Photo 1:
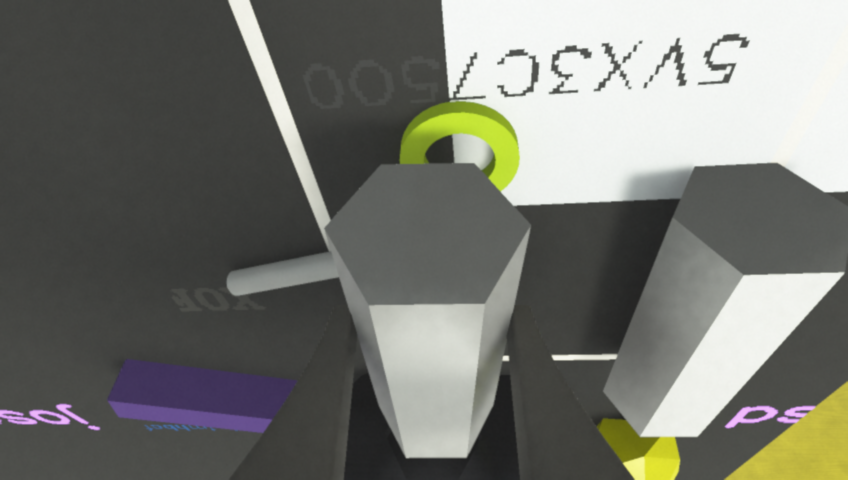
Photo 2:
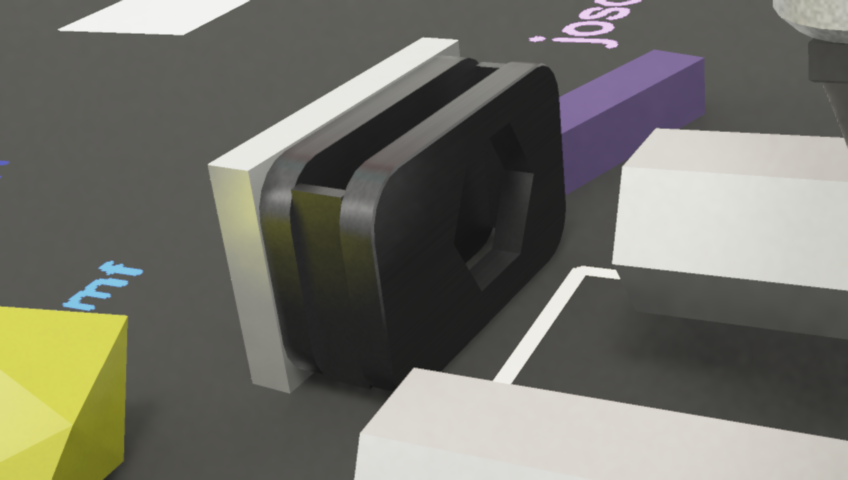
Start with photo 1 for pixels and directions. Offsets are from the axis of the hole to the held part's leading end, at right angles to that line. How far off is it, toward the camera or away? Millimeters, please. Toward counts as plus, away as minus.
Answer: +2.6 mm
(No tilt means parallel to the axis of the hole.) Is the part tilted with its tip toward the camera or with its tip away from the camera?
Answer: It's tilted 3° with its tip away from the camera.
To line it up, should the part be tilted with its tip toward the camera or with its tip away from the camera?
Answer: Tilt it 3° with its tip toward the camera.
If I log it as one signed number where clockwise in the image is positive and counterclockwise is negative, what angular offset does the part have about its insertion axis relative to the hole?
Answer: -2°
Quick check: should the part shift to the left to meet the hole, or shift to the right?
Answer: It should shift to the left.
